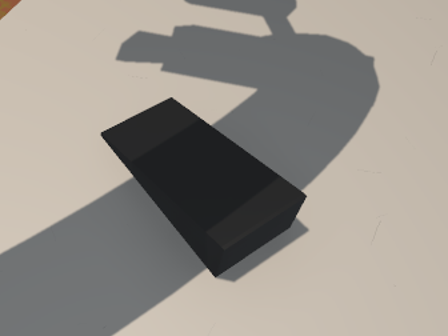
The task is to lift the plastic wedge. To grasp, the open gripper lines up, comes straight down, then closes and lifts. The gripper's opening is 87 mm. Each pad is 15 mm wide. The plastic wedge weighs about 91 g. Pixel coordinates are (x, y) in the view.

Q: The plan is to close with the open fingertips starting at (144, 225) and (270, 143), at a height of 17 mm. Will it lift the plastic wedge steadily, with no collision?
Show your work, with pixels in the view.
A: Way in: clear.
The fingers overlap it by 7 mm from their tips.
Width at the pads: 51 mm
Once gripped, the pads press on it head-on.
Weight: about 91 g
Center of mass: (209, 187), 1 mm horizontally from the middle of where it's gripped
The pads can hold that.
Answer: Yes
